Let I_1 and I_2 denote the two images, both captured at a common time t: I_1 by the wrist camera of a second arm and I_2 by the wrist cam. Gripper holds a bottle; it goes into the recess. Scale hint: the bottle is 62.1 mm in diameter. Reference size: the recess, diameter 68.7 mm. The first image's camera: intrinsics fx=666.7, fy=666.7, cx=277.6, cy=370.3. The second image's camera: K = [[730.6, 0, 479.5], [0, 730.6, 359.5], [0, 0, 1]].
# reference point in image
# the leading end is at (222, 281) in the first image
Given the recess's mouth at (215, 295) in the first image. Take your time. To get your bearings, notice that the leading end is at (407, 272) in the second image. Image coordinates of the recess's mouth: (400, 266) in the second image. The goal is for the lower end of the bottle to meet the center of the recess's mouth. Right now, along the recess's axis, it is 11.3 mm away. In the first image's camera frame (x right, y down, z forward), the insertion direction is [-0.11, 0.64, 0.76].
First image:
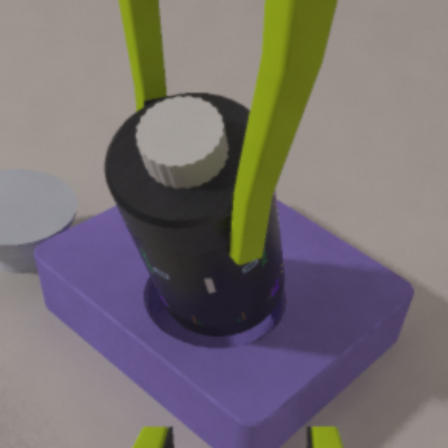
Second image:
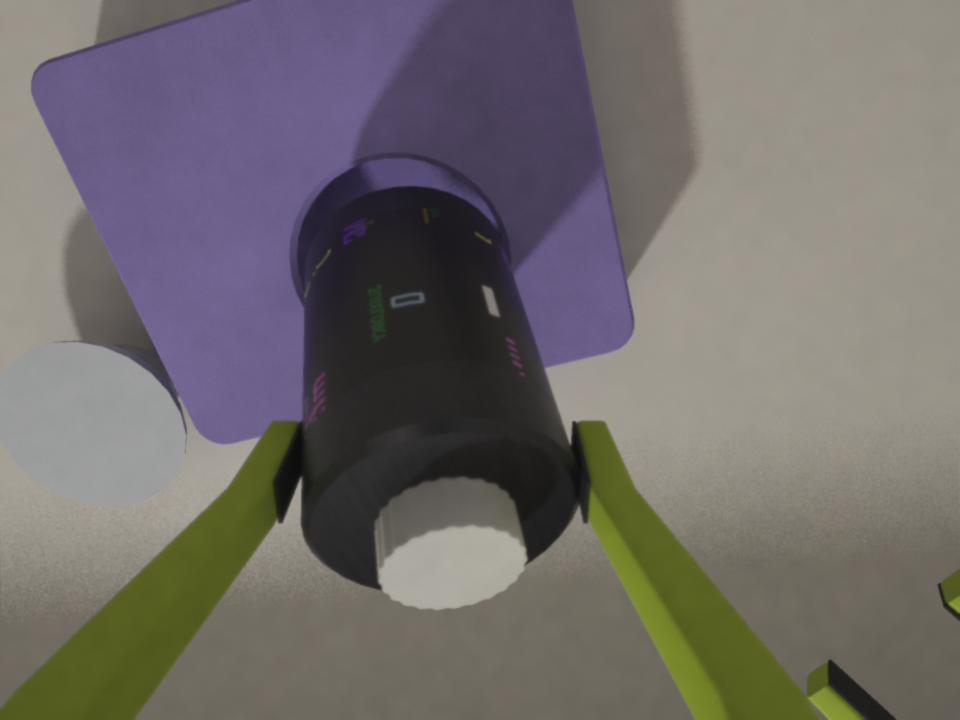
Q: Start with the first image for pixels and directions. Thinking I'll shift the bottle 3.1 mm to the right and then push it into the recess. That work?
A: Not yet. That move goes the wrong way. Tilt the bottle's rear end 9.9° to the right and 17.9° away from the viewer, pivoting on its leading end. Shift the bottle 3.1 mm to the left. Then guide it straight in.
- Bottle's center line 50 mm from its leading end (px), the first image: (206, 223)
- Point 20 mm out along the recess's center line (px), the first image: (217, 265)
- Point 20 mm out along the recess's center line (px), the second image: (394, 286)
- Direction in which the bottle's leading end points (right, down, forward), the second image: [-0.16, -0.67, 0.73]
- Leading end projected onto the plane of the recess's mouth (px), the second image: (410, 261)
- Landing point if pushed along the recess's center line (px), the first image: (221, 298)
